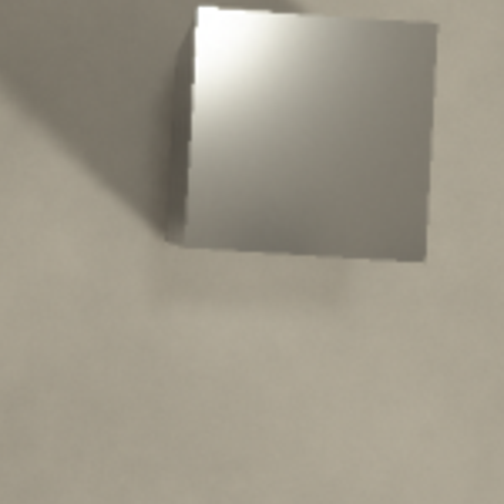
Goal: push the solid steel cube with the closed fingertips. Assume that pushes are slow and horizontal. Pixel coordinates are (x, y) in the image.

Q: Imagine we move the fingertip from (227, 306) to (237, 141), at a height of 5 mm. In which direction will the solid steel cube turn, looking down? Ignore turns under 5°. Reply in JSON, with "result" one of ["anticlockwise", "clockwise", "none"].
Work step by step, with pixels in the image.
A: In the image, it goes mostly up.
The center of mass is at (284, 145). Projected to the push's height, it's at (267, 152).
The push's line passes left of the center of mass.
Pushing up, left of the center of mass, turns it clockwise.
Answer: {"result": "clockwise"}
